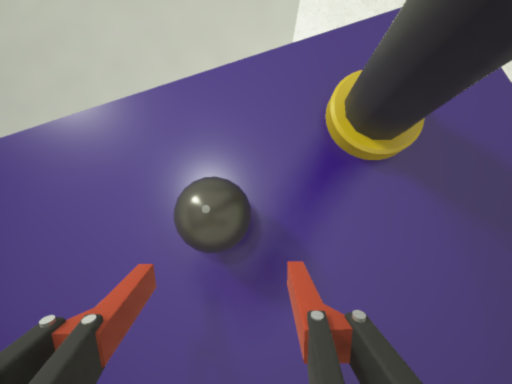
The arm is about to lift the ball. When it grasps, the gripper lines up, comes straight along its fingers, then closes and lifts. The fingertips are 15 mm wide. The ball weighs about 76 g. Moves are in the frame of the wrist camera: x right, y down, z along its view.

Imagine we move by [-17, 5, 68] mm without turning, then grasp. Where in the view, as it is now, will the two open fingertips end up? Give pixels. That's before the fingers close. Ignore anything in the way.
[167, 254] and [256, 252]

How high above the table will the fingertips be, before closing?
27 mm

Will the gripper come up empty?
Yes
